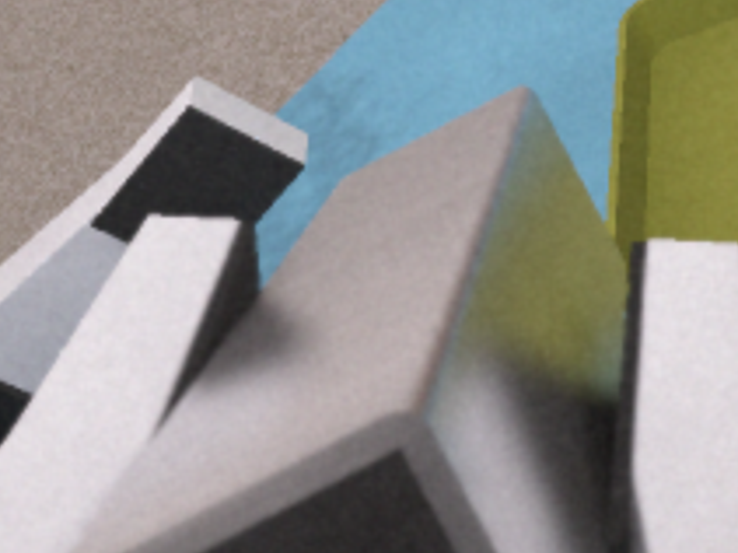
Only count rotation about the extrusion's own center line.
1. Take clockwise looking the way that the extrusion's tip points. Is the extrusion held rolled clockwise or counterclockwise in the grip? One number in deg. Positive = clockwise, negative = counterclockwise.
-30

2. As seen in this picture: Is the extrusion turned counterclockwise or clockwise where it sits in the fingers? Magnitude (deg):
Counterclockwise, 30°

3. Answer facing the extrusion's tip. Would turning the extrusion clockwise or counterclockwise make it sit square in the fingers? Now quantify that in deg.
Counterclockwise, 30°

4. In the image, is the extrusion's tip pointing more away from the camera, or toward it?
Away

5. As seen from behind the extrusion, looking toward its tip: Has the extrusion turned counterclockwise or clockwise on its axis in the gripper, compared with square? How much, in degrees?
Counterclockwise, 30°
